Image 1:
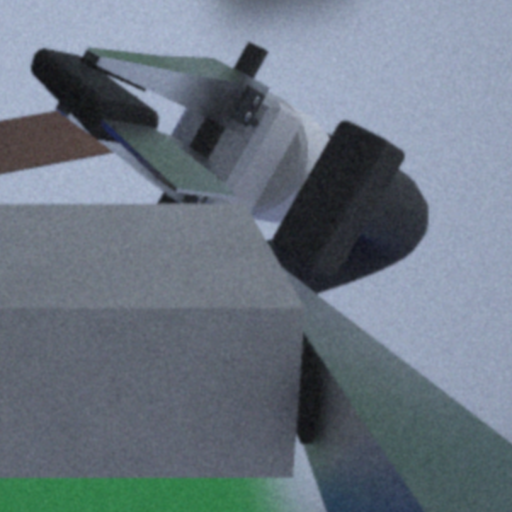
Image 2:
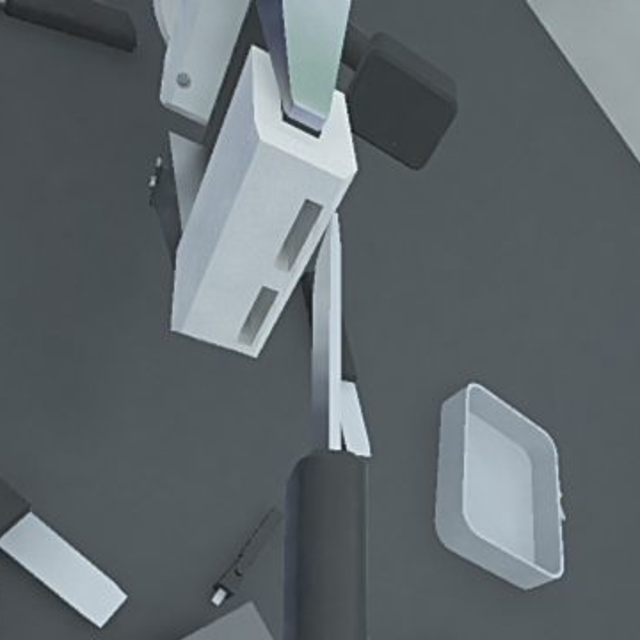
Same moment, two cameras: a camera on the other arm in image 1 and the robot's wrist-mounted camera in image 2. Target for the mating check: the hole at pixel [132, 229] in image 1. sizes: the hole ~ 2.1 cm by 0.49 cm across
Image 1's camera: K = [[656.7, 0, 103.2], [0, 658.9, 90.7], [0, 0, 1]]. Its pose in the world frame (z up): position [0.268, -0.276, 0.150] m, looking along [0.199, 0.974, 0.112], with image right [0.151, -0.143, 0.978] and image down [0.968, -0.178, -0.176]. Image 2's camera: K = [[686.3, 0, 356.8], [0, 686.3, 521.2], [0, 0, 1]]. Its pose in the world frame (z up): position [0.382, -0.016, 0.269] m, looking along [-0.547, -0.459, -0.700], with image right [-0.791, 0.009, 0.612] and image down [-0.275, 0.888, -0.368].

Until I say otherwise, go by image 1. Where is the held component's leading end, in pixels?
[206, 194]
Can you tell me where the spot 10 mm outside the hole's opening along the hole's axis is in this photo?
[130, 210]
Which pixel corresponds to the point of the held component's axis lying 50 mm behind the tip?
[126, 125]
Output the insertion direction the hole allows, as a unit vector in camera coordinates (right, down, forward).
[0.00, 0.20, -0.98]
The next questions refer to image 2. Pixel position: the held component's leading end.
[326, 238]
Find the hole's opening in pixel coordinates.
[296, 237]
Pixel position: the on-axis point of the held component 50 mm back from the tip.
[324, 469]
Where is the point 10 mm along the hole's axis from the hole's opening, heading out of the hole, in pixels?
[298, 262]
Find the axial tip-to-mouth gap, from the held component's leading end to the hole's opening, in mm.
28.2 mm
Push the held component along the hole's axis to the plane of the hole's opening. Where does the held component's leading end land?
[317, 165]
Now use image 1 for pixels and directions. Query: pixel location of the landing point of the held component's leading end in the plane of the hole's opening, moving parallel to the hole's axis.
[229, 246]
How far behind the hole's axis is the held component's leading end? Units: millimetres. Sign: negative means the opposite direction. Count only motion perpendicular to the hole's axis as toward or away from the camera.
8.3
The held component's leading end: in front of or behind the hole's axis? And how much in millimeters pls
behind, 8.3 mm
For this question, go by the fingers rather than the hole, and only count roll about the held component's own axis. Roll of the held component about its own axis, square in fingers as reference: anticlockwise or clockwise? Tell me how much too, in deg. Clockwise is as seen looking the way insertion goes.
clockwise, 14 deg
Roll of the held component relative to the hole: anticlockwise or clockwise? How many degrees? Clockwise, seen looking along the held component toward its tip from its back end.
anticlockwise, 16 deg
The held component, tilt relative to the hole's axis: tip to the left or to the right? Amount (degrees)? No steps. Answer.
right, 18 deg
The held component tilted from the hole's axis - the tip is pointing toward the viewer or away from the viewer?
away
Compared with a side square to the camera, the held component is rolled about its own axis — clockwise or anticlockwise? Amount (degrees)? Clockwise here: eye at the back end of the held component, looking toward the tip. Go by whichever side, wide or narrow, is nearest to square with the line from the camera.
clockwise, 27 deg
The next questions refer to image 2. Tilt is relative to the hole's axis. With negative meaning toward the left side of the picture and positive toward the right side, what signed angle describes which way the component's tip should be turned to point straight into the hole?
-6°
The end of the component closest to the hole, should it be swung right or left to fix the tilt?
It should be swung left.
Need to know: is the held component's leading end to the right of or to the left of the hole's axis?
right
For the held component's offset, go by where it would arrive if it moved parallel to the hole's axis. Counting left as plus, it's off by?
-6.6 mm
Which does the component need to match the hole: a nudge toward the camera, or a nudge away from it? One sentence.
It needs a nudge away from the camera.
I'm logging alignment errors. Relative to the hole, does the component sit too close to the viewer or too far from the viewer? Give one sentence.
It sits too close to the viewer.
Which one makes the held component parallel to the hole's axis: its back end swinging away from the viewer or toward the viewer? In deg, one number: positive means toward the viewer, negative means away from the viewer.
20
